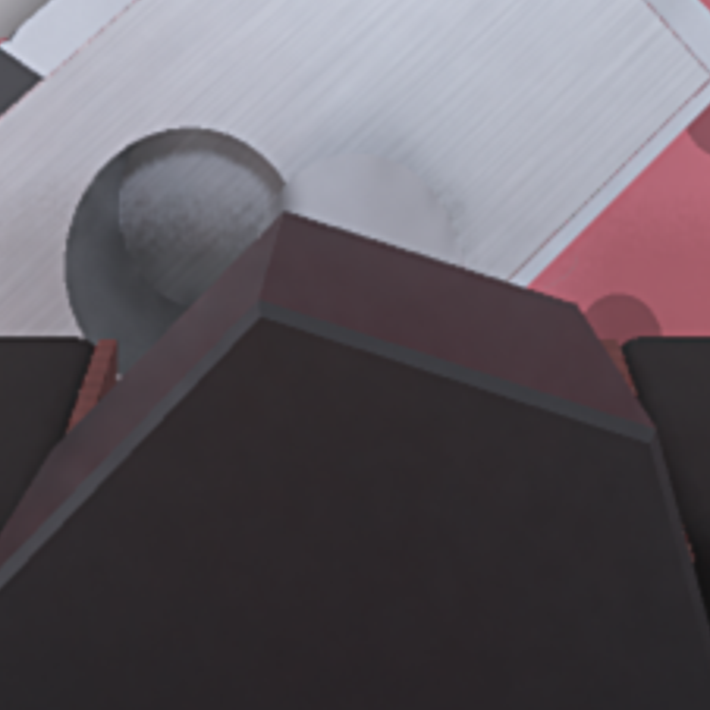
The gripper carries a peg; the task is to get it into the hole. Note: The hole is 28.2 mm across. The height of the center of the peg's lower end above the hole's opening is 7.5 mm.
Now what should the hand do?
Move the peg 20 mm left. Then guide it straight in.
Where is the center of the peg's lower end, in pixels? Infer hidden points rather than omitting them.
(356, 259)
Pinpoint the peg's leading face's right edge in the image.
(439, 259)
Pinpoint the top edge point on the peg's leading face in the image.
(356, 169)
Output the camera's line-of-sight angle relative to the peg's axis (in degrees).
12
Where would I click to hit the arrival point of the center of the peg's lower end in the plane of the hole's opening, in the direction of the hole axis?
(356, 244)
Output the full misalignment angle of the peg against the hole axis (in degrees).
0
